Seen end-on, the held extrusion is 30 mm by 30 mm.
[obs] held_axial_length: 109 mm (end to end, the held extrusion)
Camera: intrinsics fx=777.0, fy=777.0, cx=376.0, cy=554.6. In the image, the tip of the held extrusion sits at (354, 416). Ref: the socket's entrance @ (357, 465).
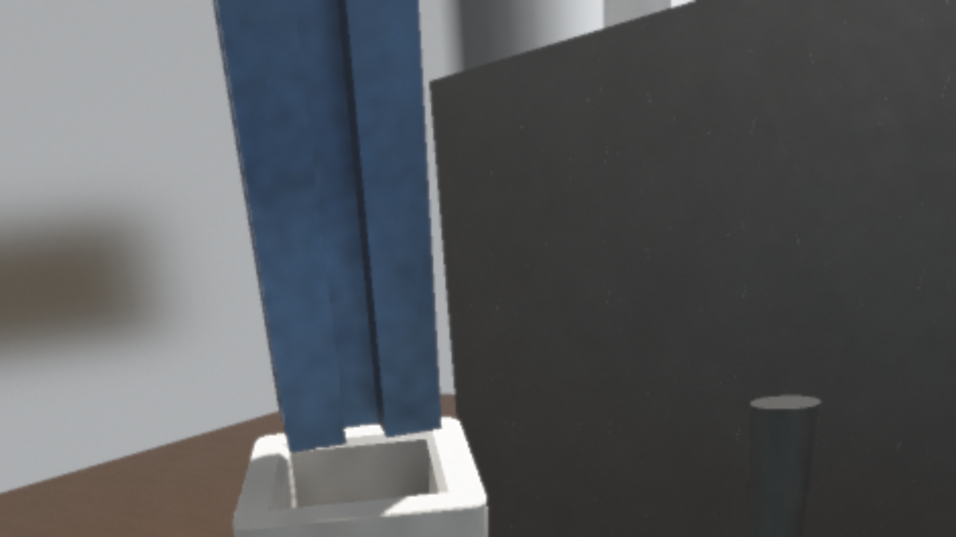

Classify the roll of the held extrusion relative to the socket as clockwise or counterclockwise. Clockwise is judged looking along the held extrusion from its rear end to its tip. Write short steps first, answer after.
Across its tip, its midline runs from (283, 427) to (423, 405)
Matched to the socket, that would run from (283, 423) to (425, 409)
So it's rolled about 9° counterclockwise
Answer: counterclockwise
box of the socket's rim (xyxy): [277, 432, 439, 505]
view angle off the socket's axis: 67°
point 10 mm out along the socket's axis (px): (352, 420)
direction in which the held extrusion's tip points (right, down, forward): [0.09, 0.87, 0.49]
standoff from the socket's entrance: 9.6 mm
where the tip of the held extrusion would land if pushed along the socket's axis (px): (359, 458)
